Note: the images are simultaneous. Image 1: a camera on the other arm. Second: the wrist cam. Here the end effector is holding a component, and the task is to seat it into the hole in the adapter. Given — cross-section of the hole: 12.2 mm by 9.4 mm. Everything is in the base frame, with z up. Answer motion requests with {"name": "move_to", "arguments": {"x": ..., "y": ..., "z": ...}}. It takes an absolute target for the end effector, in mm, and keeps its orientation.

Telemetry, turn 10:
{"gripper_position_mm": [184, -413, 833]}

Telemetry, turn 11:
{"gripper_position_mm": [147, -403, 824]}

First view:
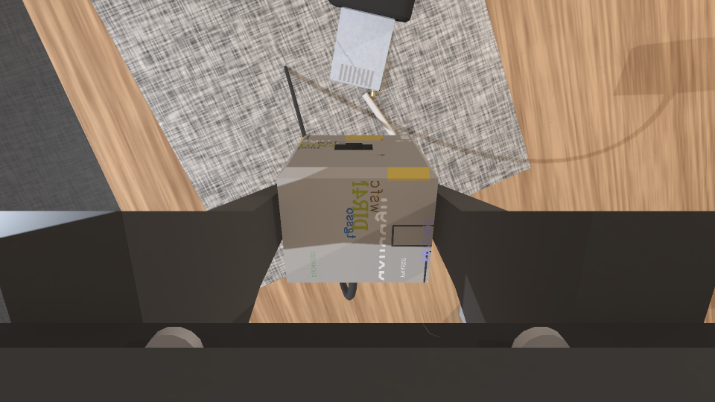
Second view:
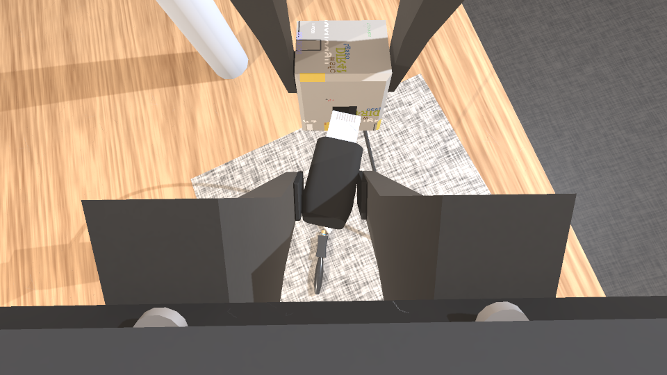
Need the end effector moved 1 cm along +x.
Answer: {"name": "move_to", "arguments": {"x": 157, "y": -403, "z": 824}}
